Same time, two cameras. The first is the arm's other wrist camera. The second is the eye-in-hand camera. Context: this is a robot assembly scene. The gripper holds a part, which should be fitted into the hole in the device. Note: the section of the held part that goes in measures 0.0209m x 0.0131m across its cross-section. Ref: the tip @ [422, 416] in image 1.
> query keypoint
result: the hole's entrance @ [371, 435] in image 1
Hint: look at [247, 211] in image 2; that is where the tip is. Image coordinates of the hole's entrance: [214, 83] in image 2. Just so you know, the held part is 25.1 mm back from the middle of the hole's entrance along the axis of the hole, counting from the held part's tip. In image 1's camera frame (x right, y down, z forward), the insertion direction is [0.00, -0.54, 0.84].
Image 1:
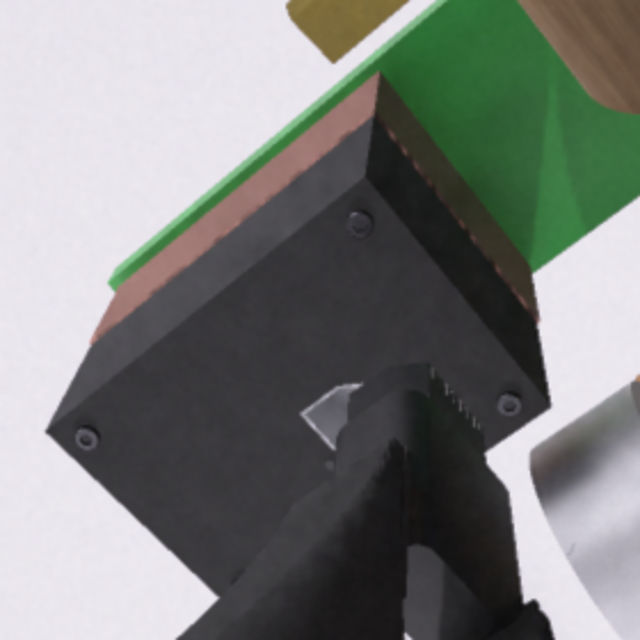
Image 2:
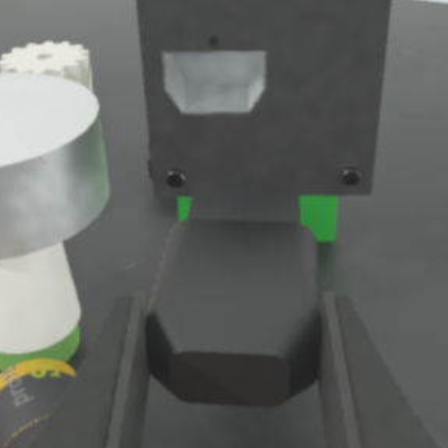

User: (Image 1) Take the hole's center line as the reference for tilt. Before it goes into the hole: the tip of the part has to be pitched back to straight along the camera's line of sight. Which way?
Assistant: Away from the lens
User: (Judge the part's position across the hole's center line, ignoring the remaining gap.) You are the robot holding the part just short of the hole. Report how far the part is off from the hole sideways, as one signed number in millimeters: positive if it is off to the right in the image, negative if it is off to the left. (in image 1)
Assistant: +8.5 mm
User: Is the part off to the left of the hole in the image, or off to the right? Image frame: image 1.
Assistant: It's off to the right.
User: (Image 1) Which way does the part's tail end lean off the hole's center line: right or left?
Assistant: right
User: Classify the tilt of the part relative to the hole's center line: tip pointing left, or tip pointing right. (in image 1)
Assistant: left
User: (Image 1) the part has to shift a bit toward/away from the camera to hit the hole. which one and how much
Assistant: away, 16.7 mm
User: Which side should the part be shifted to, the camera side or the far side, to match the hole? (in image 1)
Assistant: The far side, 16.7 mm.
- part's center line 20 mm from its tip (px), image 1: [424, 485]
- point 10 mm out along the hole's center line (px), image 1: [368, 461]
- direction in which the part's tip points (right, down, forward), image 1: [-0.02, -0.59, 0.81]
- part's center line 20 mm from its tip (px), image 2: [241, 268]
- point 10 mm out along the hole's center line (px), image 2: [213, 102]
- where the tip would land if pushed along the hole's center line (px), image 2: [246, 154]
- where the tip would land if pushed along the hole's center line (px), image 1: [423, 352]
